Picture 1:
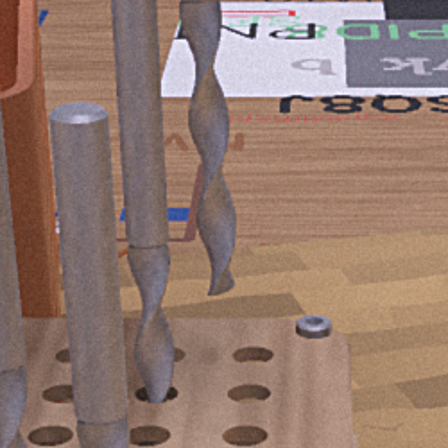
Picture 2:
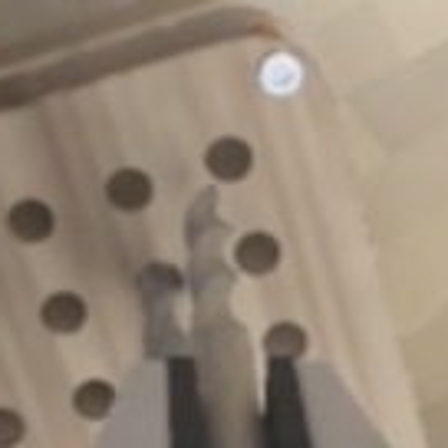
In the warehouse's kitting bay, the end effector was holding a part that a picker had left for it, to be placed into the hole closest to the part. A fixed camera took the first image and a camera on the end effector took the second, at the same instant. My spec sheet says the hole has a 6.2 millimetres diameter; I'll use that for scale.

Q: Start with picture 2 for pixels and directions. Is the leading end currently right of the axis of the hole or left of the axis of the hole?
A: Left

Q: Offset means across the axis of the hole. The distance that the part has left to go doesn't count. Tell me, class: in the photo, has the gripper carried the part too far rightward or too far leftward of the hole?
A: It has carried it too far leftward.

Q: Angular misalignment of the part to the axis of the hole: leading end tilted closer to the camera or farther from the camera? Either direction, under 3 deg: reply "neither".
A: neither

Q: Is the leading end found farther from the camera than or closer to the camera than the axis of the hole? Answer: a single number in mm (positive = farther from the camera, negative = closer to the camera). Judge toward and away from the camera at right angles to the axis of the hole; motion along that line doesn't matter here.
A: 1.5

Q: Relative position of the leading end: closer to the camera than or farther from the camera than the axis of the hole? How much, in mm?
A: Farther, 1.5 mm
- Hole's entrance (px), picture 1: [253, 355]
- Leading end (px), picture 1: [221, 289]
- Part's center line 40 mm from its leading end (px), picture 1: [199, 6]
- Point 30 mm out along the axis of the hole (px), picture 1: [247, 157]
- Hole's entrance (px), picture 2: [229, 159]
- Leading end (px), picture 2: [206, 206]
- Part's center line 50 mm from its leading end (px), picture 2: [226, 389]
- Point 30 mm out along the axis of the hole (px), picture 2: [252, 237]
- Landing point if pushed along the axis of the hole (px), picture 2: [200, 179]
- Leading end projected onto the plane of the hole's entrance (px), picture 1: [224, 359]

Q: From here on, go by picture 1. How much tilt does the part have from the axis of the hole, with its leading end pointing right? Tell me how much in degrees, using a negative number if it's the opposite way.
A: 2

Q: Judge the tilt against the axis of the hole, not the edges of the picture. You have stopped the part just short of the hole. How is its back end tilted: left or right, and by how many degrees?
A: Left, 2°

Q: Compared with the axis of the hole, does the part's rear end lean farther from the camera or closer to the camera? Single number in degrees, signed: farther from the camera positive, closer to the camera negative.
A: 0
